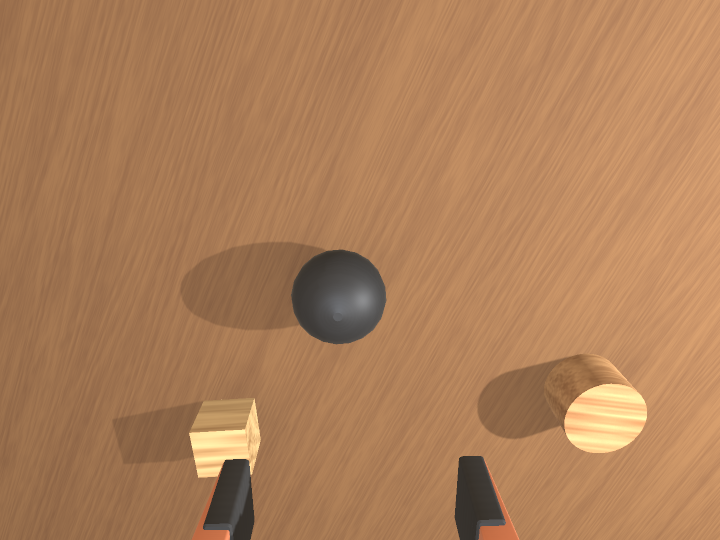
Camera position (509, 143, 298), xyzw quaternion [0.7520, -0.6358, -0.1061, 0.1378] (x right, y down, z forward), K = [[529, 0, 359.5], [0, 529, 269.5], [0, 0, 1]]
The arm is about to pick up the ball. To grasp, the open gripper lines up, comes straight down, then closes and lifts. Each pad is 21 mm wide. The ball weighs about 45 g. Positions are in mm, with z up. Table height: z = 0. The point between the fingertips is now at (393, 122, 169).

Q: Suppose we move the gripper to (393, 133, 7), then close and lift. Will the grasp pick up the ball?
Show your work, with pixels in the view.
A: Open fingertips: (283, 287) and (388, 286)
Their height above the table: 7 mm
Way in: clear.
The fingers overlap it by 45 mm from their tips.
Width at the pads: 52 mm
Once gripped, the pads press on it head-on.
Weight: about 45 g
Center of mass: (338, 296), 2 mm horizontally from the middle of where it's gripped
The pads can hold that.
Answer: Yes

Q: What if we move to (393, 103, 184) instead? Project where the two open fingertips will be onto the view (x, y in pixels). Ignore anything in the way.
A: (312, 537) and (532, 534)

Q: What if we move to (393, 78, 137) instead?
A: (389, 441) and (557, 439)

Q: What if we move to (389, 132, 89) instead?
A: (260, 363) and (398, 362)

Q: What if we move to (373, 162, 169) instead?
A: (119, 526) and (318, 523)

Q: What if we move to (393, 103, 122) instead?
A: (322, 408) and (481, 406)

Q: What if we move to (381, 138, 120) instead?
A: (231, 419) and (388, 417)
